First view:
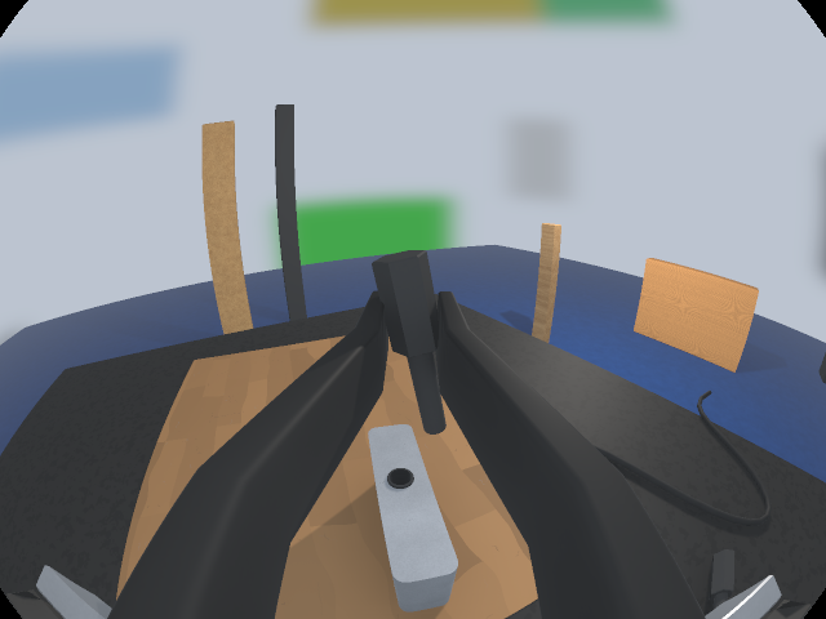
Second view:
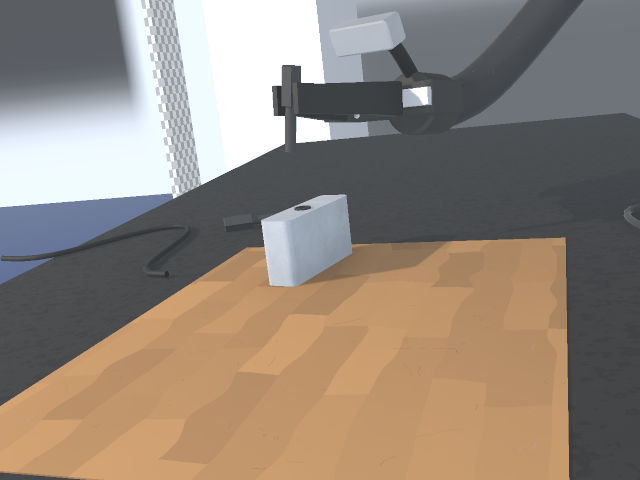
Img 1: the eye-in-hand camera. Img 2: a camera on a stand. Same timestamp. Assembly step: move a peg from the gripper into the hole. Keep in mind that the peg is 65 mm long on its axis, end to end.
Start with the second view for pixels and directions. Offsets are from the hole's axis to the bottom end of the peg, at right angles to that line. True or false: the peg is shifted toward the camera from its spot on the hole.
False

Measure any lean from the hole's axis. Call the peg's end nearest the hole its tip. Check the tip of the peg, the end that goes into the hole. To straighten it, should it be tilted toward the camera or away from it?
Toward the camera

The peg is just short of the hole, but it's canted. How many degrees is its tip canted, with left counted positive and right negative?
+8°

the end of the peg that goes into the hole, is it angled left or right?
left

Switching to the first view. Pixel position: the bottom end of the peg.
(434, 426)

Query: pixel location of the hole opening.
(400, 476)

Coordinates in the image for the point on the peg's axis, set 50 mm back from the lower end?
(408, 302)

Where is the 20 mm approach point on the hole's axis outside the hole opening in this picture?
(398, 449)

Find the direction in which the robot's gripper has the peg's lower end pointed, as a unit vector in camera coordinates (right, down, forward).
[0.19, 0.92, 0.34]

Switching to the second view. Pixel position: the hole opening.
(302, 207)

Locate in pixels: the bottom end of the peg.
(290, 151)

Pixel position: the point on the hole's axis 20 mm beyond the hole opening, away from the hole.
(299, 181)

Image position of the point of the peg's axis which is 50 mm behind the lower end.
(291, 86)

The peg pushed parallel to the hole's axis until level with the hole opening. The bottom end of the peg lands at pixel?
(296, 203)

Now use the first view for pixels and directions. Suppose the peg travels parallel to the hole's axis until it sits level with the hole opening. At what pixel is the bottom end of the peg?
(432, 492)

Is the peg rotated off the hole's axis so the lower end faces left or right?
Right

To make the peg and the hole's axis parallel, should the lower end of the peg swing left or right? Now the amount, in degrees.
Left, 10 degrees

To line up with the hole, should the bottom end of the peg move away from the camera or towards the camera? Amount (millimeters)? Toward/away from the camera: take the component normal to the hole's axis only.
Away, 10.0 mm

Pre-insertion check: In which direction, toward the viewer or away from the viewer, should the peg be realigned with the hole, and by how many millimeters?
Away from the viewer, 10.0 mm
